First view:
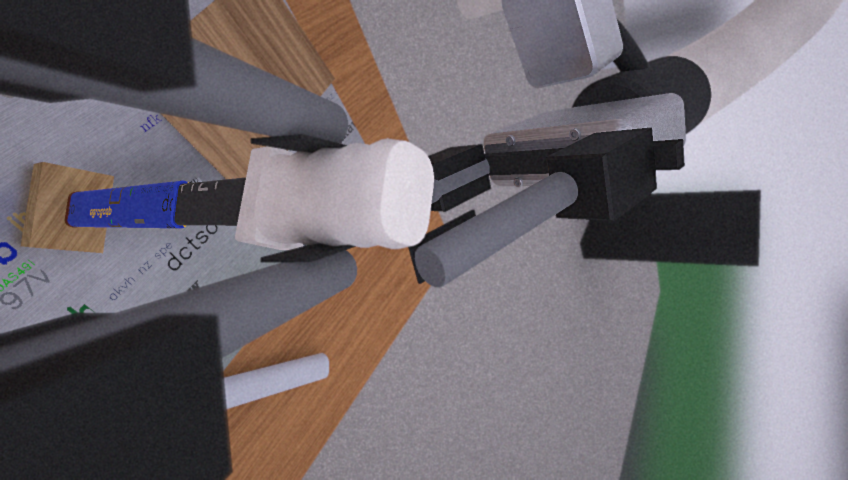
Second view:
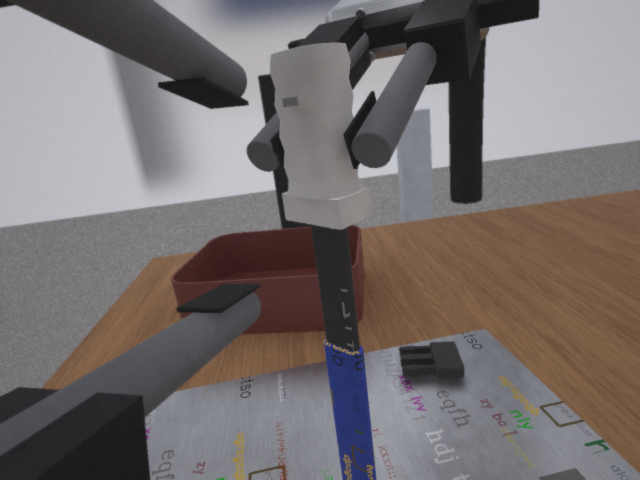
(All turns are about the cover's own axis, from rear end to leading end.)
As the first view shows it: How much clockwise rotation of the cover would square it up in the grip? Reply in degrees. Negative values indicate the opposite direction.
-17.1
